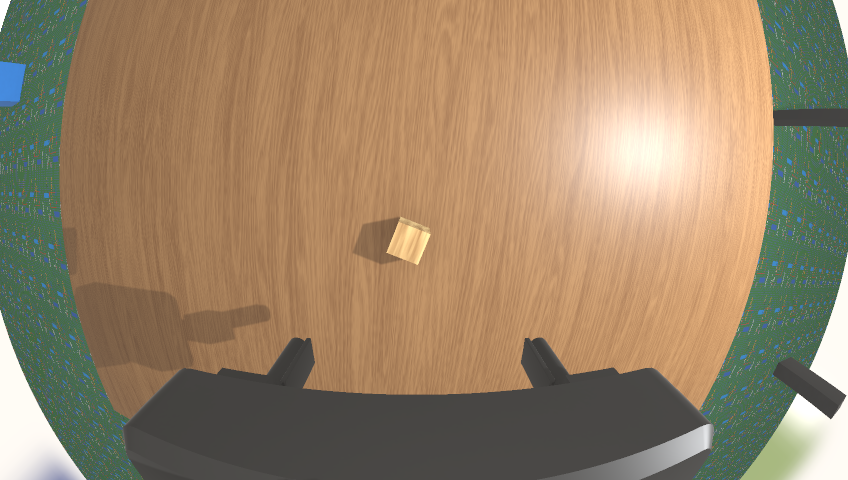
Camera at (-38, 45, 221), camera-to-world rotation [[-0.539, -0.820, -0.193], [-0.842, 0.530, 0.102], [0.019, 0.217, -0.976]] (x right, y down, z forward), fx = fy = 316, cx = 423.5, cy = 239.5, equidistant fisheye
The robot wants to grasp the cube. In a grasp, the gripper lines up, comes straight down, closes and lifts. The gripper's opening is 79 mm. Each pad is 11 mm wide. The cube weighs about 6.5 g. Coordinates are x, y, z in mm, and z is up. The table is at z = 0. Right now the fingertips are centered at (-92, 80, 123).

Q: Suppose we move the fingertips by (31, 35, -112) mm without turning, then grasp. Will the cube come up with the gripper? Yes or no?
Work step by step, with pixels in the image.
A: Open fingertips: (299, 254) and (407, 255)
Their height above the table: 10 mm
Way in: a finger hits the cube at (407, 260).
Answer: No
